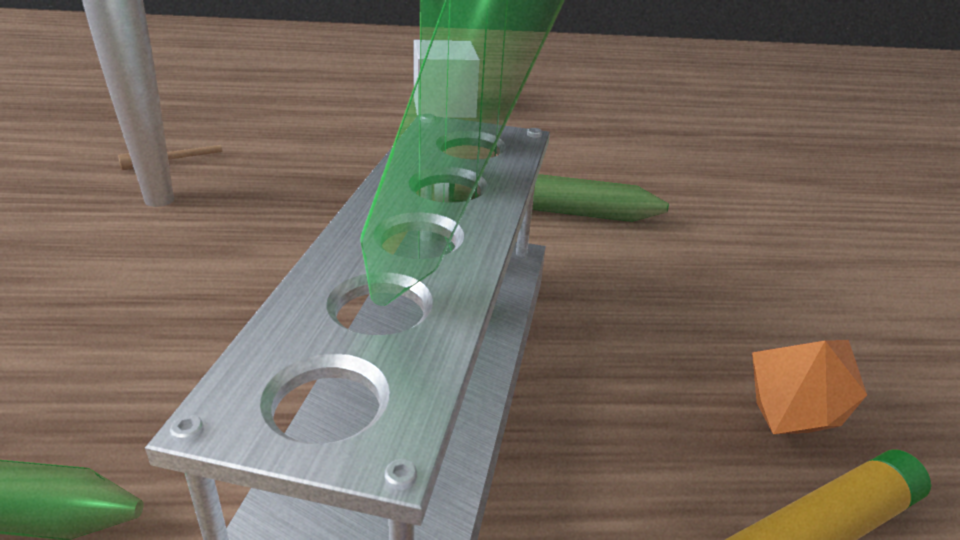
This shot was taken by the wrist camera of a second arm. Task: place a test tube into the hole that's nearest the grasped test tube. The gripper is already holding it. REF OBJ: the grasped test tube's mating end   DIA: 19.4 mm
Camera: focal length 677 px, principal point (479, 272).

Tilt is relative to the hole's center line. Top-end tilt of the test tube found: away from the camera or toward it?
The top end is tilted 9.5° toward the camera.
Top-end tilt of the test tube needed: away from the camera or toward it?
The top end needs tilting 9.5° away from the camera.
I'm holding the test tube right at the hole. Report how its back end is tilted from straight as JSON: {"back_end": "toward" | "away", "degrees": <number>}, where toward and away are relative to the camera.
{"back_end": "toward", "degrees": 9.5}
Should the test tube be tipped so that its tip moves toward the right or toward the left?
Its tip should move toward the right.
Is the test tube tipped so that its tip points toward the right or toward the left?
Its tip points toward the left.
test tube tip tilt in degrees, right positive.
-17.3
